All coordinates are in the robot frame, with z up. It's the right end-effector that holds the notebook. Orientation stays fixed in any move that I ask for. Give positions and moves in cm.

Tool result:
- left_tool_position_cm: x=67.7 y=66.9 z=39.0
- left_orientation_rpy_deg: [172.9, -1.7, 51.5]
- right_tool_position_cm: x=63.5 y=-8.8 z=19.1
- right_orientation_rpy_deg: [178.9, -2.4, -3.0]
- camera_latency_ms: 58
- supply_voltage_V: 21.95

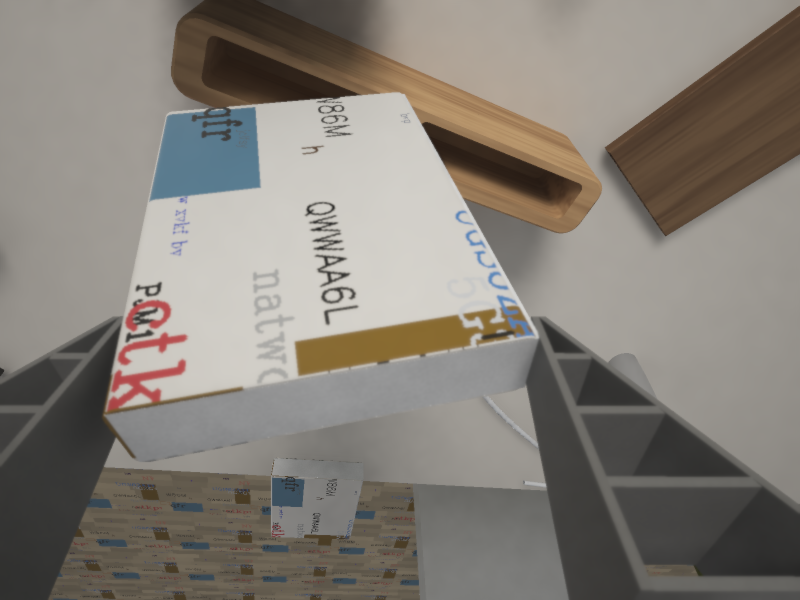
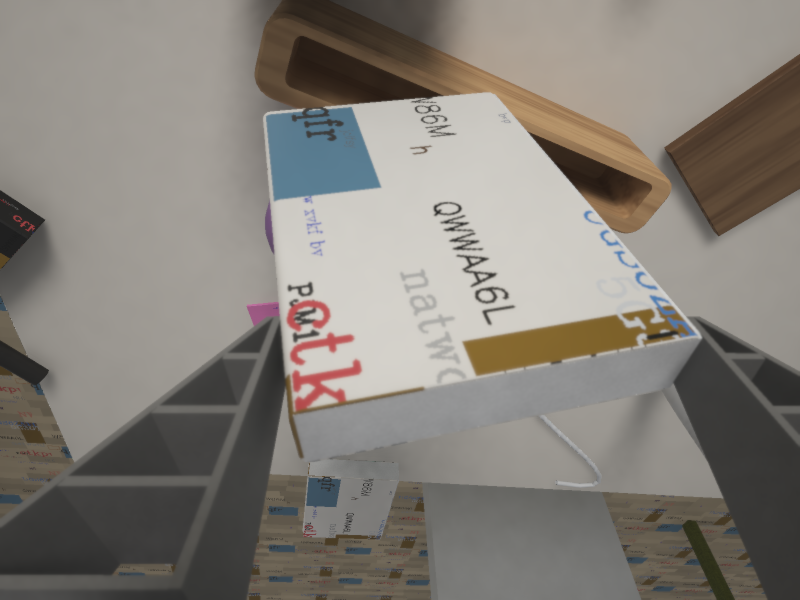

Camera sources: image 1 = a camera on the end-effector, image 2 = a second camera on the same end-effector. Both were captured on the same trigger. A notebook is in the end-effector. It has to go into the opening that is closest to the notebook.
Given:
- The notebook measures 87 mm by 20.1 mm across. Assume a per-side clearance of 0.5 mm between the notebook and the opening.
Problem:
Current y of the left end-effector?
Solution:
66.9
